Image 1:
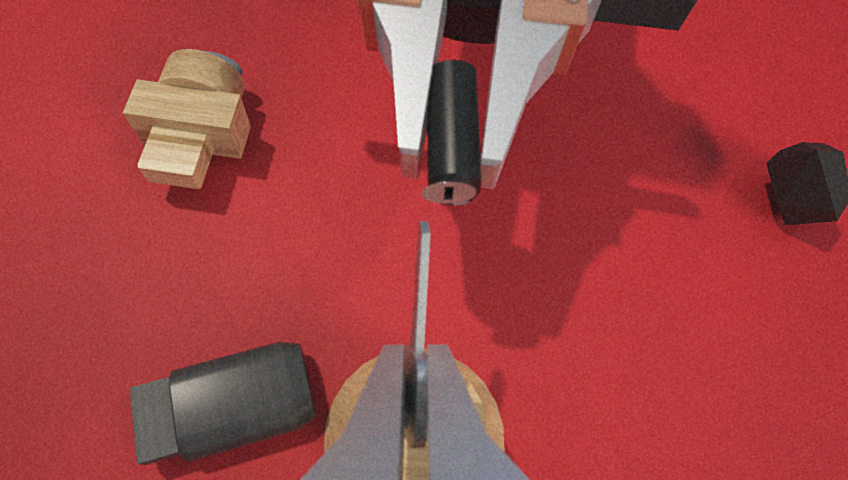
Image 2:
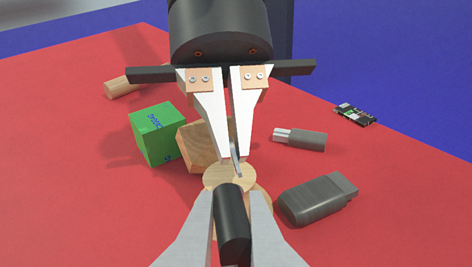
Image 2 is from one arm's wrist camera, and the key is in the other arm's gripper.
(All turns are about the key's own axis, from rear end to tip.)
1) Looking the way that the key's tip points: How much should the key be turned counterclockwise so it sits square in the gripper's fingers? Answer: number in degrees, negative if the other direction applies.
11

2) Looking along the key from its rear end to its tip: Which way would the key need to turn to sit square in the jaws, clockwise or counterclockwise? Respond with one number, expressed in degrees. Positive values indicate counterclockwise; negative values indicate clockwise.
11

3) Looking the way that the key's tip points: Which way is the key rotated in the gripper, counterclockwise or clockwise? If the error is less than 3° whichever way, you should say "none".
Clockwise

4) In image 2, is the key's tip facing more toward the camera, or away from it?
Toward
